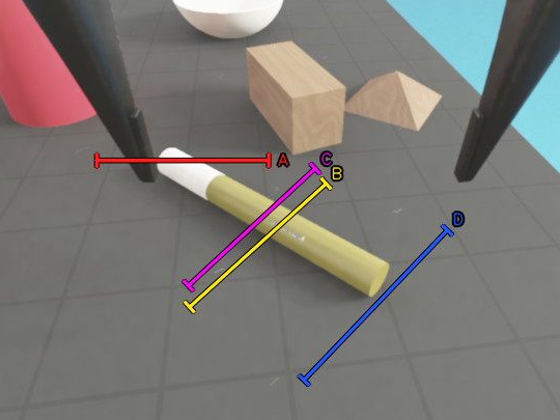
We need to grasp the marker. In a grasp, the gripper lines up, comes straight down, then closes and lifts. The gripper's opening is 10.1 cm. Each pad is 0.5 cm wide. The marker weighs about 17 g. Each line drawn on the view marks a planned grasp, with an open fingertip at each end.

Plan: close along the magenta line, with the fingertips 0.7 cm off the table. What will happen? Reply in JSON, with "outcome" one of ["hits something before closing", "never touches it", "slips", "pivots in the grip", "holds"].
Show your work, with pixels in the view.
Open fingertips: (188, 285) and (315, 168)
Way in: clear.
The fingers overlap it by 0.9 cm from their tips.
Width at the pads: 1.5 cm
Once gripped, the pads press on it about 5° from head-on.
Weight: about 17 g
Center of mass: (257, 211), 0.4 cm horizontally from the middle of where it's gripped
The pads can hold that.
Answer: {"outcome": "holds"}
